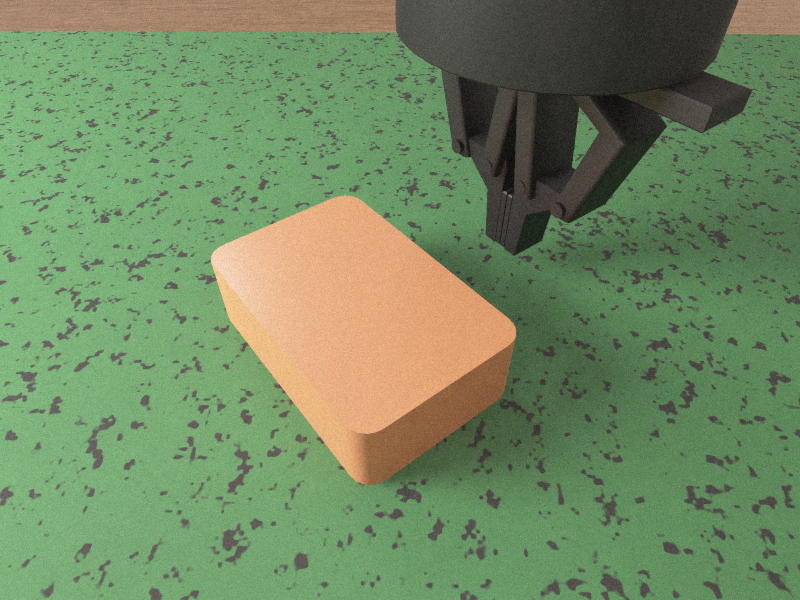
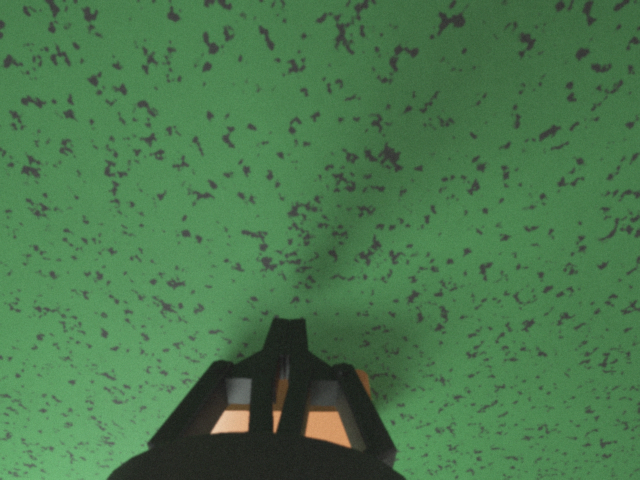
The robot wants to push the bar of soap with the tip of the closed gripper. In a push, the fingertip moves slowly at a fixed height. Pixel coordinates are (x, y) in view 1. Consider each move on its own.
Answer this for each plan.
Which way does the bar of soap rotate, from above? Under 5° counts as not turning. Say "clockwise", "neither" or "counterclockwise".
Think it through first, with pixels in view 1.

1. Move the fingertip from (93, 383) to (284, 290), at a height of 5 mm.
Center of mass: (356, 319)
Looking along the push, its line passes 33 mm left of the center of mass.
Pushing on the left turns it clockwise.
Answer: clockwise

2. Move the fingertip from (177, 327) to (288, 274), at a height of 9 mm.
Center of mass: (356, 319)
Looking along the push, its line passes 34 mm left of the center of mass.
Pushing on the left turns it clockwise.
Answer: clockwise

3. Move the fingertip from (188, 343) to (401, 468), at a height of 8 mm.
Center of mass: (356, 319)
Looking along the push, its line passes 32 mm right of the center of mass.
Pushing on the right turns it counterclockwise.
Answer: counterclockwise

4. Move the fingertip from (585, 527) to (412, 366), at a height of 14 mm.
Center of mass: (356, 319)
Looking along the push, its line passes 1 mm right of the center of mass.
That leaves almost no lever to turn it.
Answer: neither

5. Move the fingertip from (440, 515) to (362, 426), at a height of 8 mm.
Center of mass: (356, 319)
Looking along the push, its line passes 19 mm left of the center of mass.
Pushing on the left turns it clockwise.
Answer: clockwise
